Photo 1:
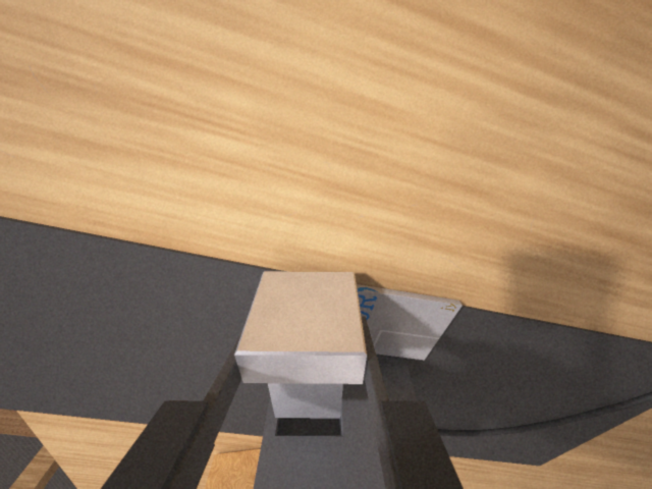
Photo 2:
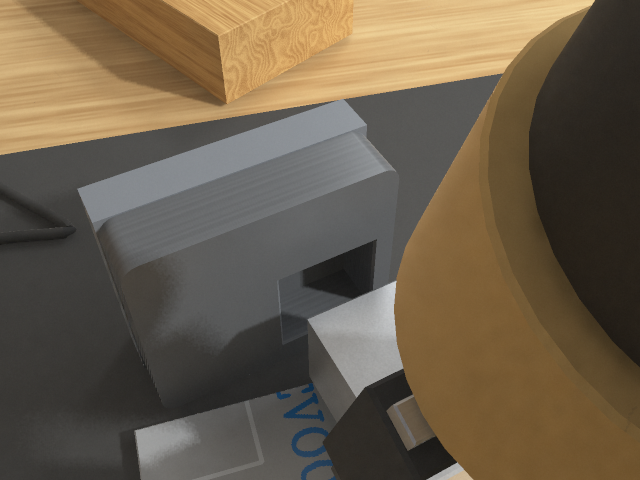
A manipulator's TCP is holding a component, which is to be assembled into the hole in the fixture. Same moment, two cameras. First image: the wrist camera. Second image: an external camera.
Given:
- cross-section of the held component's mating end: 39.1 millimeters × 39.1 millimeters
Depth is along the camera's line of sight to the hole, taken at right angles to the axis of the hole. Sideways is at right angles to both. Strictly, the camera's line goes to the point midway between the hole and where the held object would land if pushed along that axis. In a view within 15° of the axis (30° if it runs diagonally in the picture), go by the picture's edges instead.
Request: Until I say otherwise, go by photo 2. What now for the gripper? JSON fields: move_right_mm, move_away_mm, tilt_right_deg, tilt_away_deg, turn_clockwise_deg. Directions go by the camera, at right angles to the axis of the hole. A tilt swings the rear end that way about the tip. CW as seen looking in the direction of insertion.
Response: {"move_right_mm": -0.3, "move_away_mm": 0.2, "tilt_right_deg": 0, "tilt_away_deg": 0, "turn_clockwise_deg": 0}
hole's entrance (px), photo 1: [311, 399]
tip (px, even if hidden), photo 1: [309, 385]
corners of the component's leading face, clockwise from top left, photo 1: [286, 360], [336, 360], [338, 416], [277, 416]
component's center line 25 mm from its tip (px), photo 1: [308, 363]
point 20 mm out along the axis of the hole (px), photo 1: [310, 384]
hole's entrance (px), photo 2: [328, 293]
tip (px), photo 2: [351, 327]
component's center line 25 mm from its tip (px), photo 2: [384, 376]
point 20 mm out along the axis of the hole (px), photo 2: [352, 329]
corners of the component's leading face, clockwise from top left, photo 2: [308, 317], [395, 280], [388, 335], [310, 370]
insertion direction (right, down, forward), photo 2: [-0.47, -0.66, 0.59]
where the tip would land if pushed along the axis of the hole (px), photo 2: [328, 293]
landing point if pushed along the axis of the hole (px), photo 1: [310, 400]
